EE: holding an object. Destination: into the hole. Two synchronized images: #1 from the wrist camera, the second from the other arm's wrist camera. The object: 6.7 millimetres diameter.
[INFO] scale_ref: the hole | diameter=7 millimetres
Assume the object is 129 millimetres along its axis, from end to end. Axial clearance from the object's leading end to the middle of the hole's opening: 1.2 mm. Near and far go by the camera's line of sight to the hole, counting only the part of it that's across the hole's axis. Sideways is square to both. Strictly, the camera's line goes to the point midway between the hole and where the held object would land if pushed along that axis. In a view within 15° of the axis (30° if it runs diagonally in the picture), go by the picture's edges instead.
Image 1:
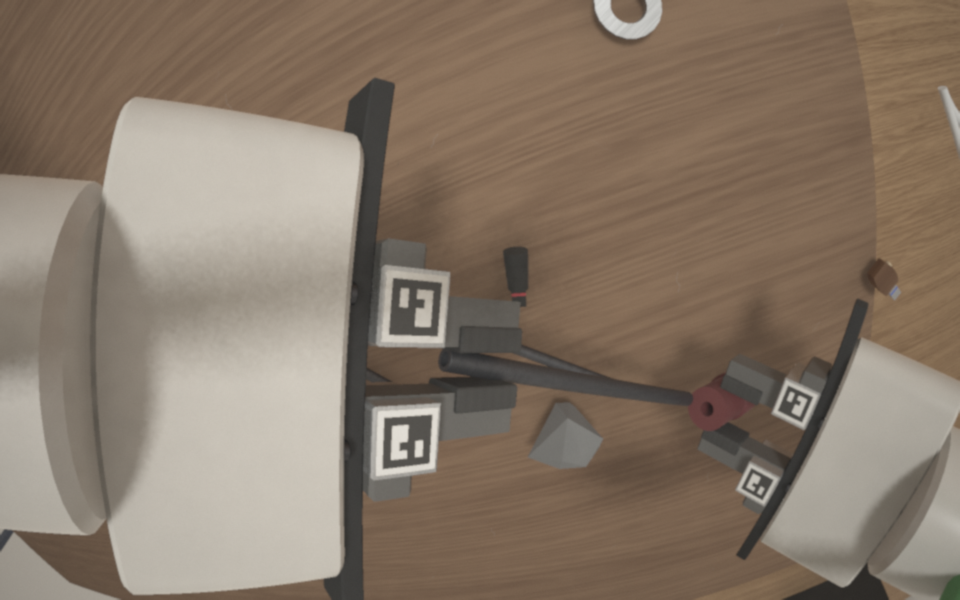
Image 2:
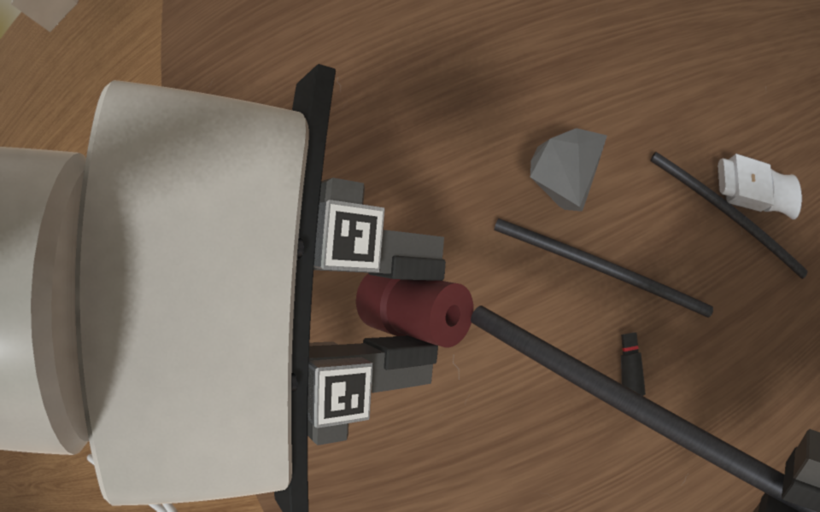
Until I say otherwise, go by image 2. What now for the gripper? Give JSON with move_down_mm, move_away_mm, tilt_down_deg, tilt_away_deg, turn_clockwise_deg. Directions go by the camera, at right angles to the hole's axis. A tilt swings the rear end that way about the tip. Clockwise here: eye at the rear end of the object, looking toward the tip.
{"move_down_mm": 2.2, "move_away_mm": -10.6, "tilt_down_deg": -16, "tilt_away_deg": -9, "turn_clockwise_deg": 0}

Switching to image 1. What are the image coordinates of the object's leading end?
(686, 398)

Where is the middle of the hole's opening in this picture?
(706, 409)

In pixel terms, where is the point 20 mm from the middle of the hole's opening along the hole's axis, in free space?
(684, 421)

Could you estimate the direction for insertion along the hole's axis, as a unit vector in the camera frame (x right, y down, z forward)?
[0.83, -0.08, 0.56]

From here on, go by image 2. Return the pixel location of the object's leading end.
(477, 314)

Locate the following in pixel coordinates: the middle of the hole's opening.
(453, 315)

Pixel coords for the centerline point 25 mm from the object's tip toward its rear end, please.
(540, 351)

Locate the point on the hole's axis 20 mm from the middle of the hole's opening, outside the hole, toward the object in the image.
(506, 328)

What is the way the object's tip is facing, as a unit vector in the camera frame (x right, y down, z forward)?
[-0.68, -0.37, 0.63]

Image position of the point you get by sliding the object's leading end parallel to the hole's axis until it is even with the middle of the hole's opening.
(474, 313)

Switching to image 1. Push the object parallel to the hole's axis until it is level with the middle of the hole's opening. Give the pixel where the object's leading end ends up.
(688, 398)
